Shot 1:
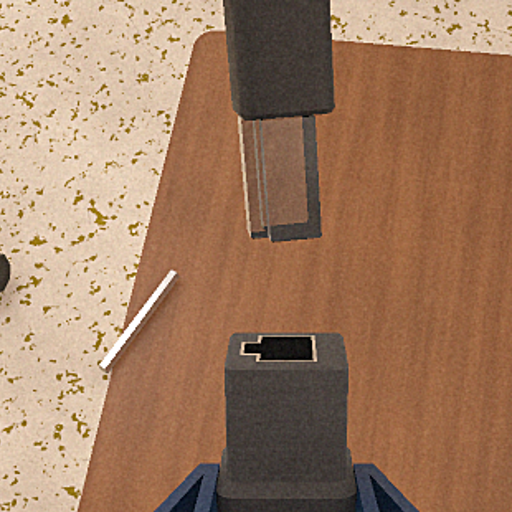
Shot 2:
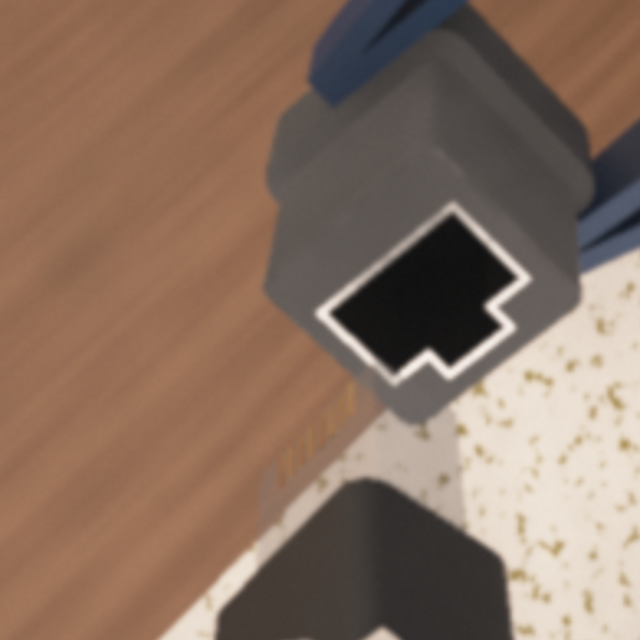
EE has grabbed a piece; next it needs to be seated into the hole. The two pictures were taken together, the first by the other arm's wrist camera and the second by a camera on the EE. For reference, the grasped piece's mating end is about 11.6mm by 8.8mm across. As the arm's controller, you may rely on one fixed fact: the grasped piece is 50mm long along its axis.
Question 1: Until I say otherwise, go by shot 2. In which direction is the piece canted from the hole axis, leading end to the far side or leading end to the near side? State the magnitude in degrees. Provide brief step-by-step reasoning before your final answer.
If it were straight, the piece would be seen about 33° from end-on
It's seen about 35° from end-on
Its tail end leans 35 - 33 = 2° to the far side, so its leading end points to the near side
Final answer: Near side, 2 deg
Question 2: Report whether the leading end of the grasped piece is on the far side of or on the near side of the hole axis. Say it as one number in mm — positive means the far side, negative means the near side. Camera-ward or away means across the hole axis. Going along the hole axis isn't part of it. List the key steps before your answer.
Shot 2: leading end at [357, 442], hole at [422, 295]
Shot 1: leading end at [290, 231], hole at [286, 348]
Let g be the gap along the axis, d the offset away from shot 2's camera, and s the offset to the right in shot 2
s ≈ -3.4 mm
In shot 2 it looks 9.6 mm out along the axis: 0.48 g + 0.88 d + 0.02 s = 9.6
In shot 1 it looks 15.4 mm out along the axis: 0.96 g + 0.21 d - 0.19 s = 15.4
Solving: g = 14.7 mm, d = 3.0 mm
Final answer: 3.0
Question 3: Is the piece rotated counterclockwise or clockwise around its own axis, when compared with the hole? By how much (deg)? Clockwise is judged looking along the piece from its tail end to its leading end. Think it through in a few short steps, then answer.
Across its leading end, its midline runs from [302, 407] to [411, 477]
Matched to the hole, that would run from [309, 401] to [405, 482]
So it's rolled about 8° counterclockwise
Final answer: Counterclockwise, 8 deg
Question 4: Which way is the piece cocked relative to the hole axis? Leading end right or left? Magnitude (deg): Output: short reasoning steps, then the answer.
Leading end at [357, 442]
10 mm back along its center line: [359, 538]
If it were straight, that would be at [348, 533]
The difference has a component of 11.6 px right
At about 16.9 px/mm, that's 11.6 / 16.9 = 0.7 mm
Its tail end leans asin(0.7 / 10) = 4° that way, so its leading end points left
Final answer: Left, 4 deg
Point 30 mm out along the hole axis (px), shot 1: [286, 111]
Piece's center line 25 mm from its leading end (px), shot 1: [276, 26]
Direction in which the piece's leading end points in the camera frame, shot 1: [0.07, 0.90, 0.43]
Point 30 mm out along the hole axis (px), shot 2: [406, 550]
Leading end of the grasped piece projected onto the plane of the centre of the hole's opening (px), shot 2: [369, 328]
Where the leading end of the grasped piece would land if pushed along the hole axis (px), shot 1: [290, 339]
